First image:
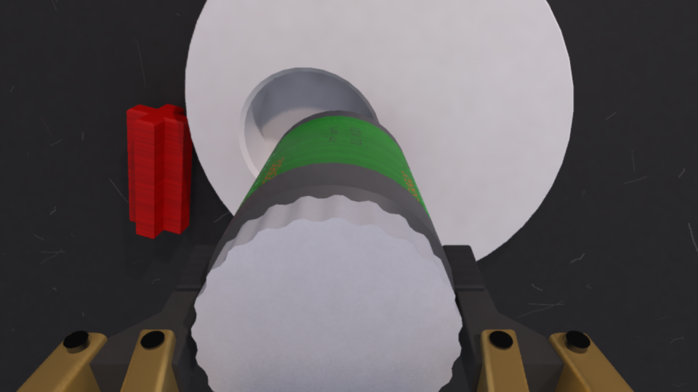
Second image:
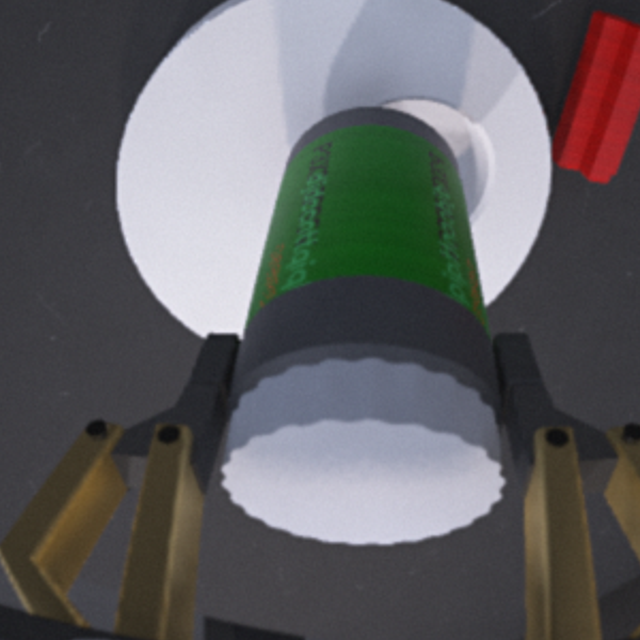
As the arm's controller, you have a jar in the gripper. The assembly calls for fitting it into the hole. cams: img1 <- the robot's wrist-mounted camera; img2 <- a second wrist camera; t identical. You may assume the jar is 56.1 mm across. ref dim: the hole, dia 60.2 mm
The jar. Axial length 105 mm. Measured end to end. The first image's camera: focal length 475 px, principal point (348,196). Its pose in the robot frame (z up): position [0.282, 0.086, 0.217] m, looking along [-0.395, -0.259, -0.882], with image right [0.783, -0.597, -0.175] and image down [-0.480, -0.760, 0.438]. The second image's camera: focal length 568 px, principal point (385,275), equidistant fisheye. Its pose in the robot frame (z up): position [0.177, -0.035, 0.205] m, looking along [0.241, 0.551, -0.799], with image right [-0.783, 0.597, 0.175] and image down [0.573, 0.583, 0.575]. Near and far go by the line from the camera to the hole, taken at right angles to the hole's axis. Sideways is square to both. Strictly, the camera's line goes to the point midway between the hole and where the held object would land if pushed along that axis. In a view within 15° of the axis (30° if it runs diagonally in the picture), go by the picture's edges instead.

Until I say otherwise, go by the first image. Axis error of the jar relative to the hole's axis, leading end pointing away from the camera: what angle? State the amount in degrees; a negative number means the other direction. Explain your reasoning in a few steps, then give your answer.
Leading end at (338,178)
50 mm back along its center line: (334,228)
If it were straight, that would be at (307,243)
The difference has a component of 24.9 px toward the camera
At about 2.7 px/mm, that's 24.9 / 2.7 = 9.2 mm
Its rear end leans asin(9.2 / 50) = 11° that way, so its leading end points away from the camera
Answer: 11
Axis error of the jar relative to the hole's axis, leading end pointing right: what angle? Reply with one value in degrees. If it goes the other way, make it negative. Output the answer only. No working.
-5
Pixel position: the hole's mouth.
(308,142)
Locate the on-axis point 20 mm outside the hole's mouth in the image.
(296,159)
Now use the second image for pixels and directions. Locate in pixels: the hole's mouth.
(410,182)
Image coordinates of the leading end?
(372,183)
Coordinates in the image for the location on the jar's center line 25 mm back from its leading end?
(370,231)
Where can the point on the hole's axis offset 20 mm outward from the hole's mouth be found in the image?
(423,209)
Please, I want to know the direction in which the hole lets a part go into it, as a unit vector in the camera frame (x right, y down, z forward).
[-0.18, -0.58, 0.80]
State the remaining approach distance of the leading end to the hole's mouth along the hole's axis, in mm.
15.9 mm
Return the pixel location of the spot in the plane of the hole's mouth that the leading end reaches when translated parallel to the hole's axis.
(365,163)
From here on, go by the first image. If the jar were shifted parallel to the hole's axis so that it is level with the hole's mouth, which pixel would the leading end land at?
(345,163)
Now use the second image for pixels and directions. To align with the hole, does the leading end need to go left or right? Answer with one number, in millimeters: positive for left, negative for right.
-11.9
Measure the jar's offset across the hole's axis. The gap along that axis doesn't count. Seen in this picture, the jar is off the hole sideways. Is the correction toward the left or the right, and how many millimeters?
Toward the right, 11.9 mm
